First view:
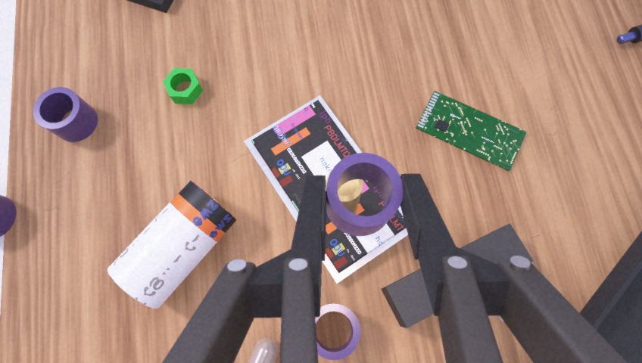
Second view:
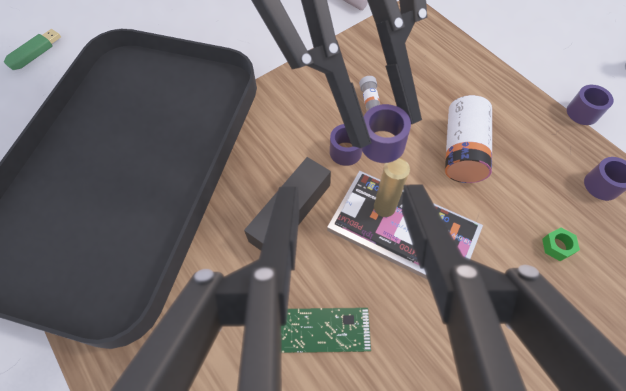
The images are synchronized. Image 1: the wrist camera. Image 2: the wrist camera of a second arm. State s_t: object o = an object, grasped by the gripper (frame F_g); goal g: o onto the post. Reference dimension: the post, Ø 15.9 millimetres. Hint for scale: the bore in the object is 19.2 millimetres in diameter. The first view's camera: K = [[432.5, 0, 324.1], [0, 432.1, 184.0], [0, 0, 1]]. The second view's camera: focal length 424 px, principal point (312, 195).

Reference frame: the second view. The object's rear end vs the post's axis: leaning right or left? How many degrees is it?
left, 2°
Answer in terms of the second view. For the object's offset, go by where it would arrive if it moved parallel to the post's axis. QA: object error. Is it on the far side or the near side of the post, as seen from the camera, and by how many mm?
Far side, 4.7 mm
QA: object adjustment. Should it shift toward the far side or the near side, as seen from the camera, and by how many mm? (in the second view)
Near side, 4.7 mm
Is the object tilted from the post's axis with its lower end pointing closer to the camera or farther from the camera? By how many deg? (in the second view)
farther, 1°
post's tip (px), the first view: (344, 182)
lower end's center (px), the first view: (358, 202)
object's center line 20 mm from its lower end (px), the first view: (364, 189)
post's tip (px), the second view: (397, 166)
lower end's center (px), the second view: (382, 144)
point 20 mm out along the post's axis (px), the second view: (403, 147)
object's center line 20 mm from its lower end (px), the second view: (386, 124)
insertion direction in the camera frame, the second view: [0.01, 0.47, 0.88]
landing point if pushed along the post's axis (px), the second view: (380, 155)
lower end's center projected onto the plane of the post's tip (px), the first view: (356, 209)
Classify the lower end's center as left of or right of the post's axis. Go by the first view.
right
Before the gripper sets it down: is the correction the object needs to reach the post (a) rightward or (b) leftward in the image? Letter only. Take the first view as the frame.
b
